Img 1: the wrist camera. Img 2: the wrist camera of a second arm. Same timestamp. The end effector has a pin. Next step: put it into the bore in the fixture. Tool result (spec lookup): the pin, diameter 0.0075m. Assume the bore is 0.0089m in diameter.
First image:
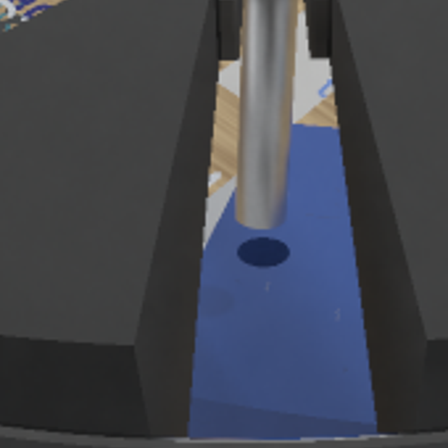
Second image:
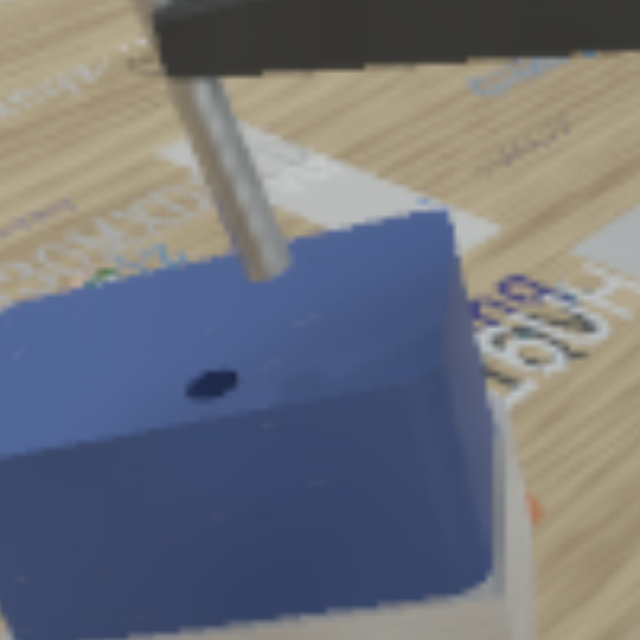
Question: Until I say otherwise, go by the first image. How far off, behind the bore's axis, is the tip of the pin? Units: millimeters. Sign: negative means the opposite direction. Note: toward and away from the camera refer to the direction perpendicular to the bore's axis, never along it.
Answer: -14

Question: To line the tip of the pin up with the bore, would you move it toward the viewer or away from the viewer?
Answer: away

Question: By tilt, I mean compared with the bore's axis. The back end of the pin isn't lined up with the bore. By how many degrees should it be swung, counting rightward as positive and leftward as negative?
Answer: -2.0°

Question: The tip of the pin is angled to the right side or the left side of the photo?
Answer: It is angled to the left side.

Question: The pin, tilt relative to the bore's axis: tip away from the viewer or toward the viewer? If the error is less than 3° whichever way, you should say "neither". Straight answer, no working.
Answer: toward

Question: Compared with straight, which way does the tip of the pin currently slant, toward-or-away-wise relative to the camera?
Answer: Toward the camera

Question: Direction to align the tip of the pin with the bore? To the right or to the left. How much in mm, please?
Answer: 0 mm

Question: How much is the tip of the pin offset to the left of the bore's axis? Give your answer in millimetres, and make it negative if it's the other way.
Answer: 0
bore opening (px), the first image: (263, 251)
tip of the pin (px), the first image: (260, 216)
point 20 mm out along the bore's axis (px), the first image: (264, 152)
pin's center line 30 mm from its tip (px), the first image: (269, 22)
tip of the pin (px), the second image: (268, 268)
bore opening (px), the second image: (211, 385)
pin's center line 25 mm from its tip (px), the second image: (208, 118)
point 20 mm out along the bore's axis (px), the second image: (175, 275)
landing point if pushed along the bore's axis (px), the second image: (295, 360)
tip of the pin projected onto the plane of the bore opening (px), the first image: (260, 301)
